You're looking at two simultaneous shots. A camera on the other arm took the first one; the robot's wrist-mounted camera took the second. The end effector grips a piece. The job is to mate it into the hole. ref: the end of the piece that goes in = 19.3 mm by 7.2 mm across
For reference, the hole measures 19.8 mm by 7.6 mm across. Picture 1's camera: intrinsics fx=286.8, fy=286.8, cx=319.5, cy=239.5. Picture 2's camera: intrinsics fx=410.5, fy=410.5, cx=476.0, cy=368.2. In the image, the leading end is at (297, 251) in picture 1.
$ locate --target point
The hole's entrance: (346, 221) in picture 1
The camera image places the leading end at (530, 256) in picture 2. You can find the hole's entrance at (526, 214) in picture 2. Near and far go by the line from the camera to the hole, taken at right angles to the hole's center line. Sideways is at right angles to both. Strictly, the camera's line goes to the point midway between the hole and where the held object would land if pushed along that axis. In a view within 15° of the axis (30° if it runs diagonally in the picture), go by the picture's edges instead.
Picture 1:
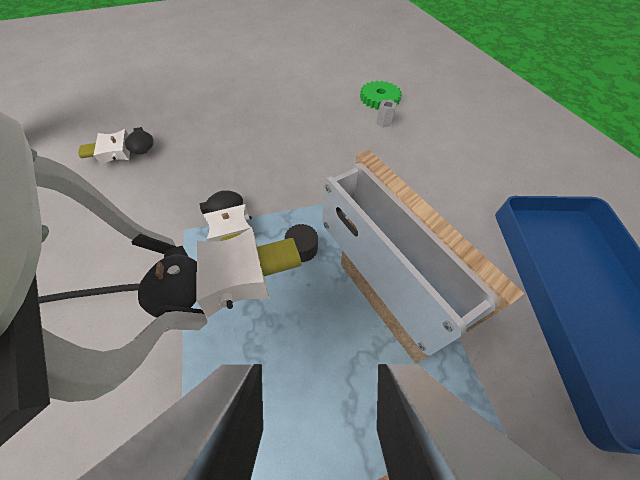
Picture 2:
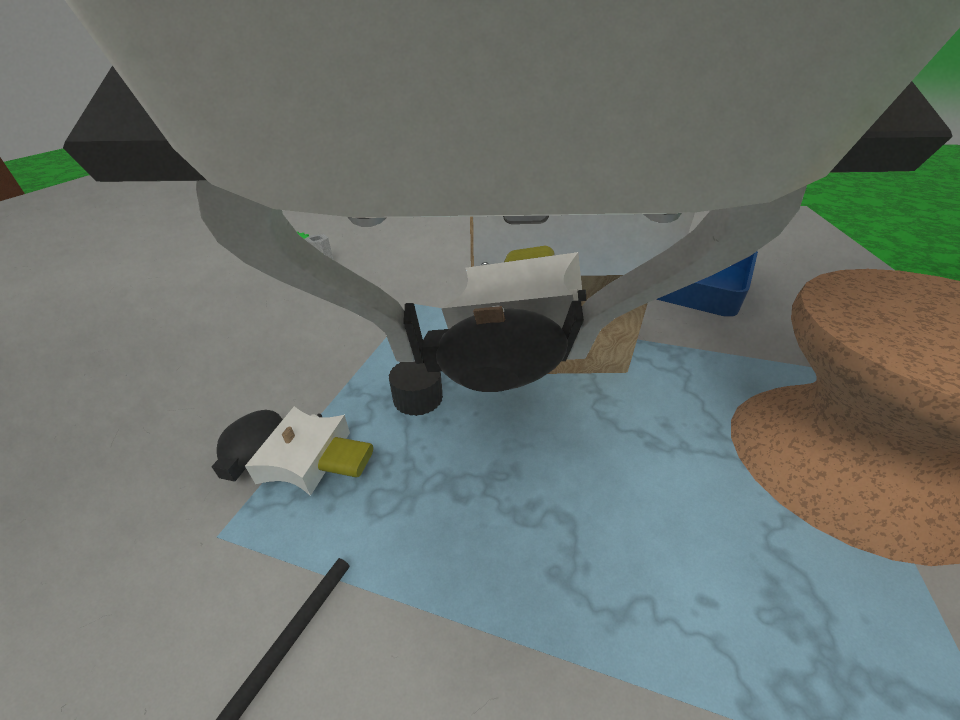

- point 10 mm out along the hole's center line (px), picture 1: (331, 229)
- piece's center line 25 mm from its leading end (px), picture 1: (250, 263)
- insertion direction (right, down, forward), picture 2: [-0.01, -0.63, 0.78]
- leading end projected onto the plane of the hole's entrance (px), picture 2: (522, 227)
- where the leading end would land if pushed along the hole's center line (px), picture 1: (344, 226)
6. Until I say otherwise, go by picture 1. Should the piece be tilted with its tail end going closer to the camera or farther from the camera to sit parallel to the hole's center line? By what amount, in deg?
7° closer
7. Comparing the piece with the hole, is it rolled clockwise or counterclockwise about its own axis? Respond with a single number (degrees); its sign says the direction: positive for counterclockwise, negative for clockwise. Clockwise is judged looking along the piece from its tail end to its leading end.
14
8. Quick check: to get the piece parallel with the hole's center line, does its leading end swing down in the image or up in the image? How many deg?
12° up
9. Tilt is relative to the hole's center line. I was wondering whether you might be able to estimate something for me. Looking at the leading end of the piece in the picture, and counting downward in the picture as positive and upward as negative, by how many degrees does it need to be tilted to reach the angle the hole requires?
-12°
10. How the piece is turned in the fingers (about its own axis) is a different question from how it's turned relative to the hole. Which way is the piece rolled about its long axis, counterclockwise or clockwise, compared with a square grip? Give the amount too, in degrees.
14° counterclockwise
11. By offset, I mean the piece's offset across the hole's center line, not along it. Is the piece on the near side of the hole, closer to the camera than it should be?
No
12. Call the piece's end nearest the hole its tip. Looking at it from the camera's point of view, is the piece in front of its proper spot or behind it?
behind
